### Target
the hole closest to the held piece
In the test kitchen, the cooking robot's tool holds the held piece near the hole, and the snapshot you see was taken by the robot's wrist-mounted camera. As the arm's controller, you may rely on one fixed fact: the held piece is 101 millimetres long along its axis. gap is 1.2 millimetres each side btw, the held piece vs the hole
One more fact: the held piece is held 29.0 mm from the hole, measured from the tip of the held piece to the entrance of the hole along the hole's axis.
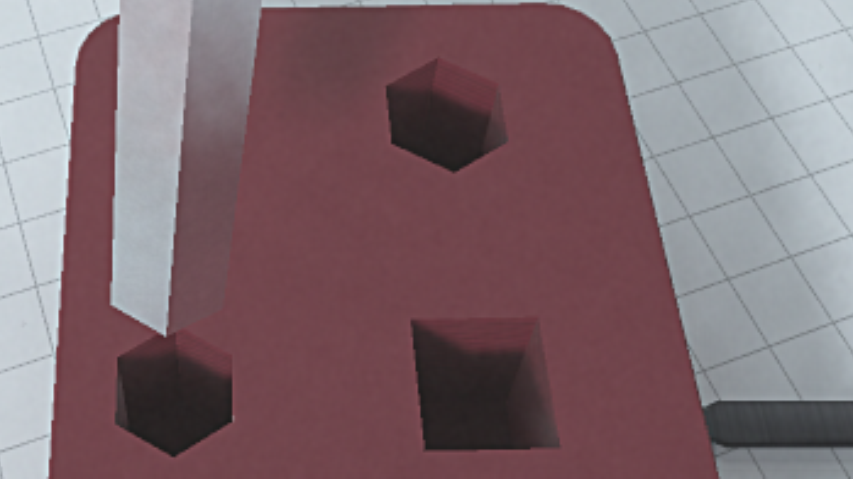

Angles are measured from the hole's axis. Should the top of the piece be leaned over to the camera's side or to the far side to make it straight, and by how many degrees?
To the camera's side, 7 degrees.
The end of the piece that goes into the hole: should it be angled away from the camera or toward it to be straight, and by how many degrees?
Away from the camera, 7°
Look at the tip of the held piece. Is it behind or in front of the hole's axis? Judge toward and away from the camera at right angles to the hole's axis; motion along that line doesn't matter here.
Behind
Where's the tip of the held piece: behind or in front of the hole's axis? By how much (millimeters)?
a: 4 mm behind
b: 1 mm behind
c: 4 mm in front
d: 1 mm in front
a
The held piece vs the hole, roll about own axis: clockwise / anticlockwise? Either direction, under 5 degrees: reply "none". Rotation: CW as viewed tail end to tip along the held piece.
none
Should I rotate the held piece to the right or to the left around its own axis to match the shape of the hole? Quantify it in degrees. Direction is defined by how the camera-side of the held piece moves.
1 degree right
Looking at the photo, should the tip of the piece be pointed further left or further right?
It should be pointed further right.
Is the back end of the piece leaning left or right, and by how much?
Right, 5°
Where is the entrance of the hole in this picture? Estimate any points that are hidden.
(174, 388)
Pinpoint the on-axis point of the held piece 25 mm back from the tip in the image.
(176, 173)
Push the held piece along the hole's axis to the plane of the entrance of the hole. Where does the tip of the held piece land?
(175, 363)
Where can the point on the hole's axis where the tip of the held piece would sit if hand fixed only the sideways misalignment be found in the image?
(166, 308)
